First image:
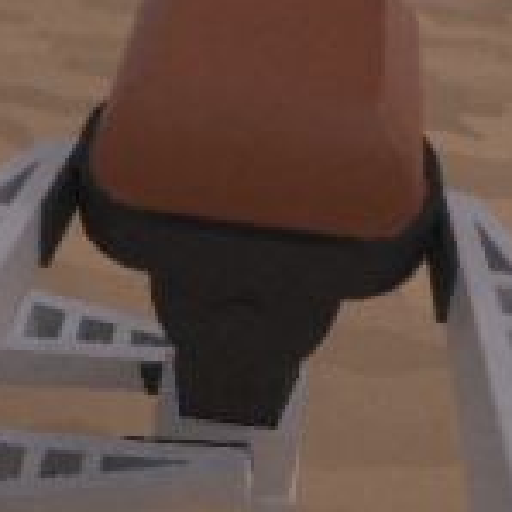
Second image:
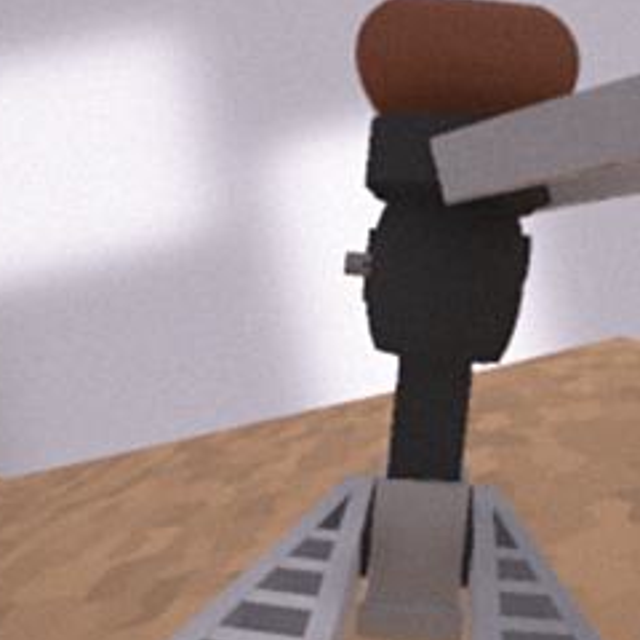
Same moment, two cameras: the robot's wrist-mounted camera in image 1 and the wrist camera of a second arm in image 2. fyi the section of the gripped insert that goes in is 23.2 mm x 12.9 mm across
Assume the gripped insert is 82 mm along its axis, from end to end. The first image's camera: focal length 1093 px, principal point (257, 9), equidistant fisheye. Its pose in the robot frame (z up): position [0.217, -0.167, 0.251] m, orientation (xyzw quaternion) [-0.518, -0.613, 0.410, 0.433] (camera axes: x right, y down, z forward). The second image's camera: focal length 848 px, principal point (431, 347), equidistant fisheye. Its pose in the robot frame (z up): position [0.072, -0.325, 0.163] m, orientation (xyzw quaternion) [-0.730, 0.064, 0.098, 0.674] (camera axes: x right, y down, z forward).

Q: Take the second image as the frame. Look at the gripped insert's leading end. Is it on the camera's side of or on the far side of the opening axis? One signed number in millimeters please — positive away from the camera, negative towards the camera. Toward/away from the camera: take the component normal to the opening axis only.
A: +0.1
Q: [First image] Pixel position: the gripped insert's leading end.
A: (232, 392)
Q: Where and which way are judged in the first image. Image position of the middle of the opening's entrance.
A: (232, 393)
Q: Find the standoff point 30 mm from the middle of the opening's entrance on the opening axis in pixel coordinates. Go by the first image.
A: (245, 289)
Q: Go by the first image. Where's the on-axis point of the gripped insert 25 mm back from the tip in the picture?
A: (243, 308)
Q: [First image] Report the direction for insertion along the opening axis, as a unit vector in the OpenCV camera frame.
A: [-0.09, 0.81, 0.58]
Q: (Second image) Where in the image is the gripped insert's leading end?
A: (425, 466)
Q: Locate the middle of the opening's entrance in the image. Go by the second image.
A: (425, 468)
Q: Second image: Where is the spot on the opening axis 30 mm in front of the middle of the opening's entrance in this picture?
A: (441, 304)
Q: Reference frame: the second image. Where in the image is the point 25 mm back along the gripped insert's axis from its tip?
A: (439, 330)
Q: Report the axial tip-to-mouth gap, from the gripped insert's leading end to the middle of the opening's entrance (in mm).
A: 0.2
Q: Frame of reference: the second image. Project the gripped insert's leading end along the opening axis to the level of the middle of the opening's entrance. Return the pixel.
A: (425, 467)
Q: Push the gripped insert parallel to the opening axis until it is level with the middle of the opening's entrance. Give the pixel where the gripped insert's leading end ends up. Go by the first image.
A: (232, 393)
